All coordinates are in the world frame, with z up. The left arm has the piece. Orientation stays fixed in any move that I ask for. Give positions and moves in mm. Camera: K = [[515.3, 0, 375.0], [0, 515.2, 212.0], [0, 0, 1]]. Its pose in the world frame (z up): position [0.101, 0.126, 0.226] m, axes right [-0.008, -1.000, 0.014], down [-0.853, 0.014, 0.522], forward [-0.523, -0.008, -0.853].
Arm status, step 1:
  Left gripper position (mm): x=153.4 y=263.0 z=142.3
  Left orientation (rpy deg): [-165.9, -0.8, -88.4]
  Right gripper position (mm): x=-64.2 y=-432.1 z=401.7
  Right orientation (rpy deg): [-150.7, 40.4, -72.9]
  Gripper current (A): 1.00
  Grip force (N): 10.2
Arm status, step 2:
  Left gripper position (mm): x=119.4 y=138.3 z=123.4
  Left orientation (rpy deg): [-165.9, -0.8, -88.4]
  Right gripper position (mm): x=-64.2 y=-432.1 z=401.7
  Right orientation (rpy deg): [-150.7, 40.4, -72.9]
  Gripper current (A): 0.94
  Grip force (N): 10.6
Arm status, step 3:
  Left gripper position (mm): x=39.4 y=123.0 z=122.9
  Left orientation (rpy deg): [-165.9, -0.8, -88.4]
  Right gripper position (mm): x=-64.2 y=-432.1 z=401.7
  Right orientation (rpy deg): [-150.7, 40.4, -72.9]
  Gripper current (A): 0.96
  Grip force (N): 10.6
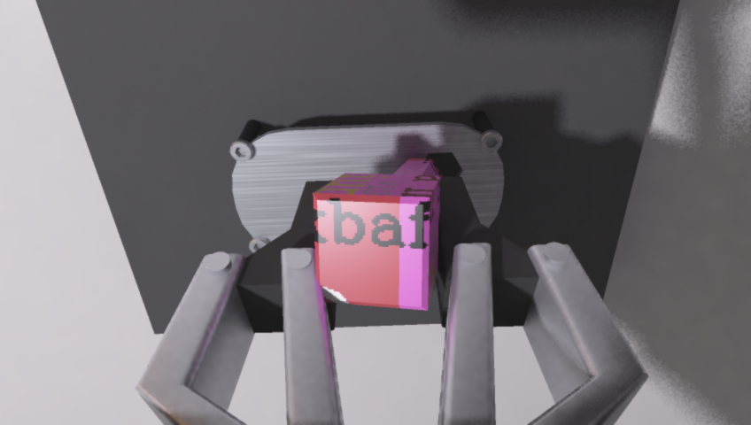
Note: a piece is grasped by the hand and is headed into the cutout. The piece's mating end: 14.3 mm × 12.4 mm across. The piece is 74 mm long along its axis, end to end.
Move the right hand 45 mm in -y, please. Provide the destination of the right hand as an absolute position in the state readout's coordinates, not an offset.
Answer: x=-64.2 y=-477.1 z=401.7
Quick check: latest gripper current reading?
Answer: 0.96 A
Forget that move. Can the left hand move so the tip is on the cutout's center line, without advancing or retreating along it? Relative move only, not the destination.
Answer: x=1.0 y=-6.0 z=0.0
